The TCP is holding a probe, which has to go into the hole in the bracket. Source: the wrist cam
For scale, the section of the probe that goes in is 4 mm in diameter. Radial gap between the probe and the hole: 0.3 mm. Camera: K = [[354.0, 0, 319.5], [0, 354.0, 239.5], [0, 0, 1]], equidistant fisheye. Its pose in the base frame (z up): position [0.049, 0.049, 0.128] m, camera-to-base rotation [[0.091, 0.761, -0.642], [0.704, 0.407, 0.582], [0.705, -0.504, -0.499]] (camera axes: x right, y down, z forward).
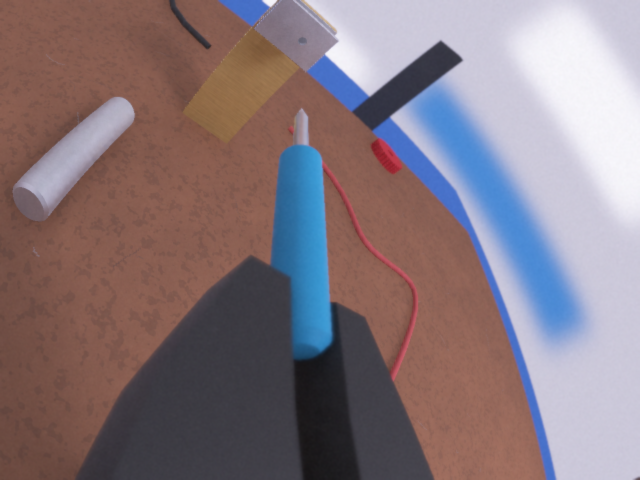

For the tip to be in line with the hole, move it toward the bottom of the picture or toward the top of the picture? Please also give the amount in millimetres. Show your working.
Tip at x=301, y=109, hole at x=302, y=41
Gap along the axis ≈ 86.8 mm
Pushed straight in, it lands at x=303, y=41
Its miss has a component of 0.1 px toward the bottom of the picture
Scale that way ≈ 1.77 px/mm
Offset = 0.1 / 1.77 = 0.1 mm
Answer: 0.1 mm up
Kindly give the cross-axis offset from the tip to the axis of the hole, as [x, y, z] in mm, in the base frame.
[0.0, -0.5, -0.4]
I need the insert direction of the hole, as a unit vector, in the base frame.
[-1.00, 0.08, 0.00]
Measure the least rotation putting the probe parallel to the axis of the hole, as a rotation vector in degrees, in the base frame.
[0, -2, -2]
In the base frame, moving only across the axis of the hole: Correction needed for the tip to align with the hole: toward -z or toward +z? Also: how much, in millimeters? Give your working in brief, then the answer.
Move to the right ≈ -0.7 mm, along [0.06, 0.71, 0.71]
Move toward the bottom of the picture ≈ 0.0 mm, along [0.06, 0.70, -0.71]
z: -0.7 × 0.71 + 0.0 × -0.71 = -0.5 mm
Answer: 0.5 mm -z
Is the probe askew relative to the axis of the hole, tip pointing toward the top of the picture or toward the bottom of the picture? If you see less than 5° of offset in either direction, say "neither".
neither
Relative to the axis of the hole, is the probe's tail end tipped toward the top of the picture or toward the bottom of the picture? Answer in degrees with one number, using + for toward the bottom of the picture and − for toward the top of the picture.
3
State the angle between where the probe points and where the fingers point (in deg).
3
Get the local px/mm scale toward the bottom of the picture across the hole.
1.8
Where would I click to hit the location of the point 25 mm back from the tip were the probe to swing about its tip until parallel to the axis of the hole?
x=300, y=151
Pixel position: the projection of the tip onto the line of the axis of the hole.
x=299, y=109
